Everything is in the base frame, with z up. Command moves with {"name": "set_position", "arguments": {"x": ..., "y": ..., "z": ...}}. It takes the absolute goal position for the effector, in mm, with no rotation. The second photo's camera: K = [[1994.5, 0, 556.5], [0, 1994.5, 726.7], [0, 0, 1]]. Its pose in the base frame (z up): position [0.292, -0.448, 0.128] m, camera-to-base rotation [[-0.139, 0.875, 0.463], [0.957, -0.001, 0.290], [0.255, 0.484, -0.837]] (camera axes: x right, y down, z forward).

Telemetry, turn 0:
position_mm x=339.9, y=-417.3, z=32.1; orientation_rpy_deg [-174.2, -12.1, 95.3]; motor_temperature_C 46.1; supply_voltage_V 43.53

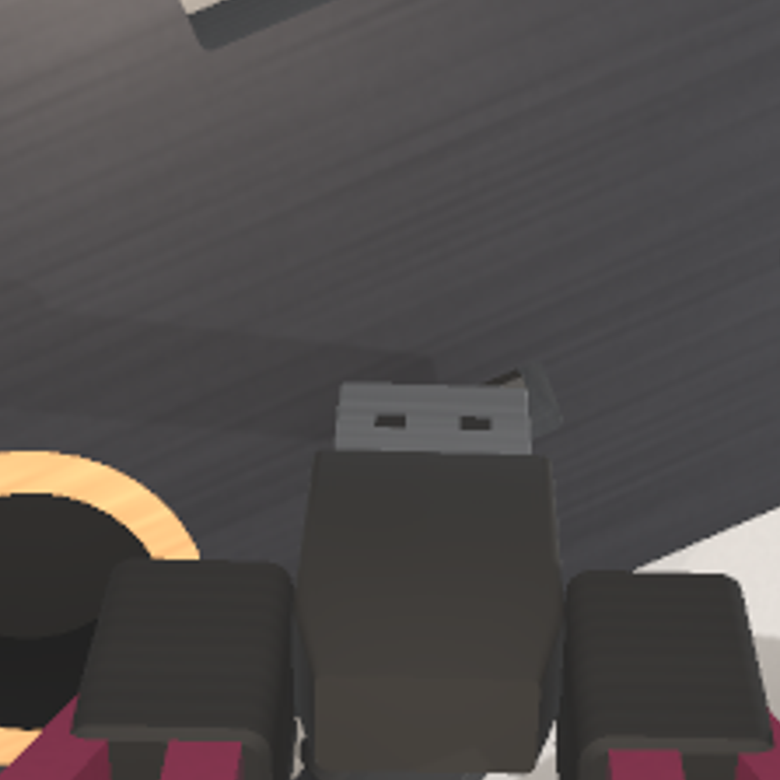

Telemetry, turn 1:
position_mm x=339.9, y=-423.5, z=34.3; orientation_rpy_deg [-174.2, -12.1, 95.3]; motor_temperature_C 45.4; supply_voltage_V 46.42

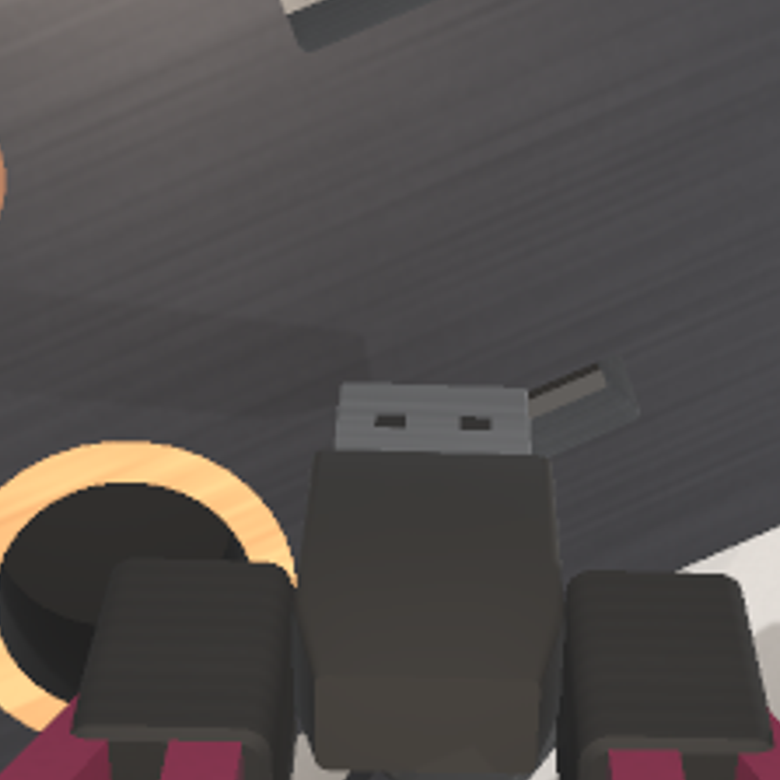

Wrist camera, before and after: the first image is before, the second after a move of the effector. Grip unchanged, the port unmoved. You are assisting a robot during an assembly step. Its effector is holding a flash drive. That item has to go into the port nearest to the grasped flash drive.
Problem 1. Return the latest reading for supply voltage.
46.42 V

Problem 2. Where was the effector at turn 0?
x=339.9, y=-417.3, z=32.1
